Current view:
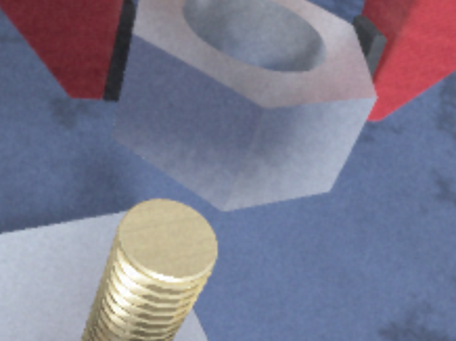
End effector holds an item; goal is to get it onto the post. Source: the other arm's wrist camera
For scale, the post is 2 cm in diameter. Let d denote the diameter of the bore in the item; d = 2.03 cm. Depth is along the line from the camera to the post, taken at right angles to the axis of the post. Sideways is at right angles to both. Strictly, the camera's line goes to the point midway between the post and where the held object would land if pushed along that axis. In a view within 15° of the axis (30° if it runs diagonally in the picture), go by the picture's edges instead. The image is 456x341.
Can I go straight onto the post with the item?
Not yet. Swing the item's top 3° toward the camera, pivoting on its leading end. Shift the item 1 mm left and 3 mm away from the camera. Then slide it straight on.

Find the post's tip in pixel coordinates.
[169, 236]

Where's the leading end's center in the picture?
[223, 125]

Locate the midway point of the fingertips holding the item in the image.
[231, 97]

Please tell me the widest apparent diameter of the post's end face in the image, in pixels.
97

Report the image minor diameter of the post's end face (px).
74

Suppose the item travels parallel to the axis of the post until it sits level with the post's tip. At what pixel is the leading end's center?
[171, 250]
